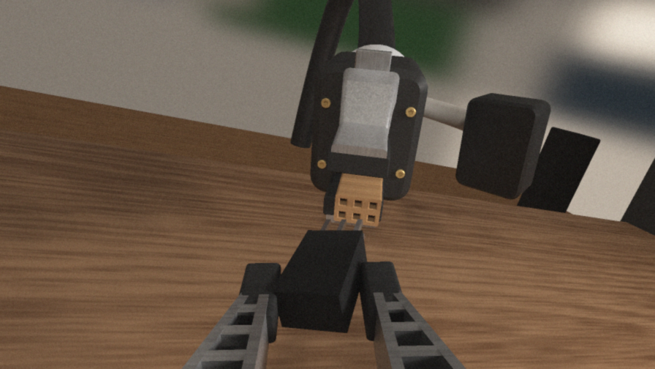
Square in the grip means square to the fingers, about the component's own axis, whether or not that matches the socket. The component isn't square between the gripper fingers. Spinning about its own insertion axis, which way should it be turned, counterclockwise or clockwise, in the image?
clockwise
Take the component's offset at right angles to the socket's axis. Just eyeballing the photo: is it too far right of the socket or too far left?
It's too far left.
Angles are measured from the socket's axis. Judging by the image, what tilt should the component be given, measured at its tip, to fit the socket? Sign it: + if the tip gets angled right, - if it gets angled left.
-7°
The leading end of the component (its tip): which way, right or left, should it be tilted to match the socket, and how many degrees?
Left, 7°
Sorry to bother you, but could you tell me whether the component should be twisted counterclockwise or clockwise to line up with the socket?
Clockwise
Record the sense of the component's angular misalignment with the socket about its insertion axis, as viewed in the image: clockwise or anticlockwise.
anticlockwise
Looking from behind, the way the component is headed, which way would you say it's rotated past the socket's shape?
Counterclockwise.
